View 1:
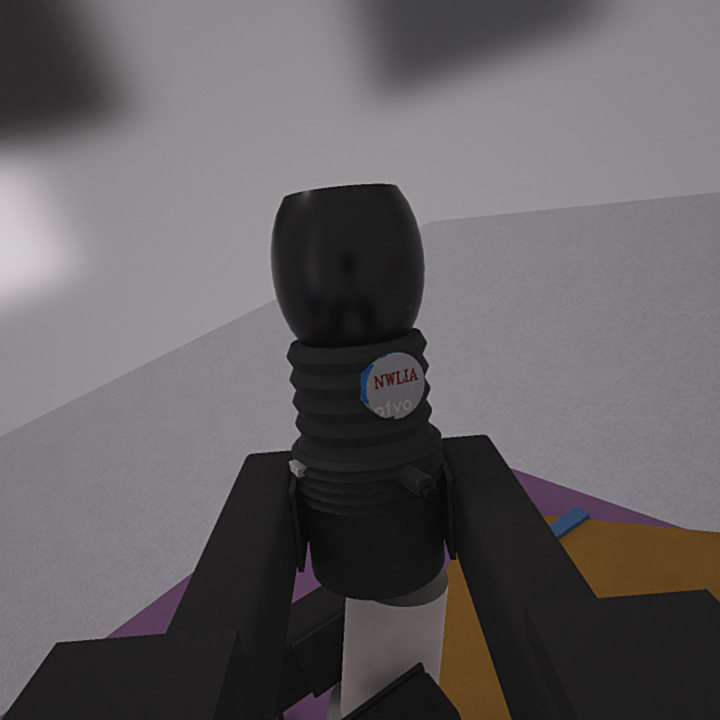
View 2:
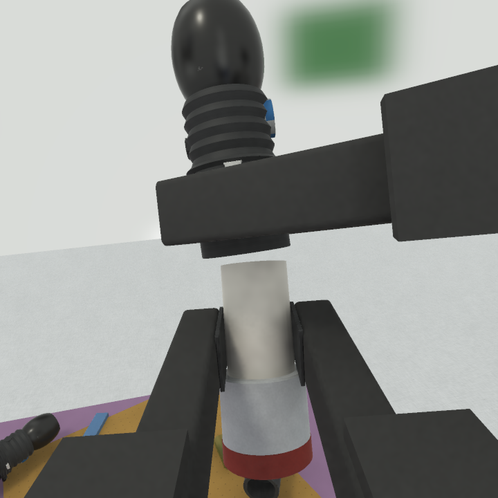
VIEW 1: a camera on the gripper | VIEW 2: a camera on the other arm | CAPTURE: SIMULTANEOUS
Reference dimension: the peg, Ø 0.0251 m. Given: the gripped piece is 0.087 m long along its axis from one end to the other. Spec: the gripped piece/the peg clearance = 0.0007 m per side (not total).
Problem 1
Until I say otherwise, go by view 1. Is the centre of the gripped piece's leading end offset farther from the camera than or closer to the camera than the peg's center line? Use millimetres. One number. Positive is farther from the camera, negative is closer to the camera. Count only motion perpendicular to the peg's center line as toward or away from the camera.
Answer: -1
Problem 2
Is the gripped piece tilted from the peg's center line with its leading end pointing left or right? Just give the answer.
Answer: right
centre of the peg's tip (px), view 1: (397, 573)
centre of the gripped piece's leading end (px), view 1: (378, 557)
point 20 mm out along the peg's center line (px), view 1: (403, 499)
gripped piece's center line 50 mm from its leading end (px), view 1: (357, 360)
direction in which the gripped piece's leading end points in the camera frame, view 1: [0.10, 0.97, 0.20]
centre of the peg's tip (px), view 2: (253, 263)
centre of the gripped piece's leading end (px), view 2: (246, 252)
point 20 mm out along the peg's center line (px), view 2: (249, 212)
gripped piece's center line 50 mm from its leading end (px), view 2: (226, 117)
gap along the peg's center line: 4 mm
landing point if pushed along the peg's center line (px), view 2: (247, 263)
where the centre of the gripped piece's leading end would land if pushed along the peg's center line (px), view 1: (377, 572)
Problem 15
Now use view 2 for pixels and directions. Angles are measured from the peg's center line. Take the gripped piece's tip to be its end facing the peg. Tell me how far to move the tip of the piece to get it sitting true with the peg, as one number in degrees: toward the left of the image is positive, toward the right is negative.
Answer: 4°
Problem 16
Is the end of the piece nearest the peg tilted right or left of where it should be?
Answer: right
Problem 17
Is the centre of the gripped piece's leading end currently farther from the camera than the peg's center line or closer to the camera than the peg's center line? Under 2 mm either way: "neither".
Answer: closer
